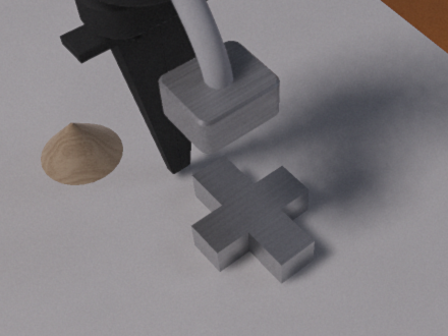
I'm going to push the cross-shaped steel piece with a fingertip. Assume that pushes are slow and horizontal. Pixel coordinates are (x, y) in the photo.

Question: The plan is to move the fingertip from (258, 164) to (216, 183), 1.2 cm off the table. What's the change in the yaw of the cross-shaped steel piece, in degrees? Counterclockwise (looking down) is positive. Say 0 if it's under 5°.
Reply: 23
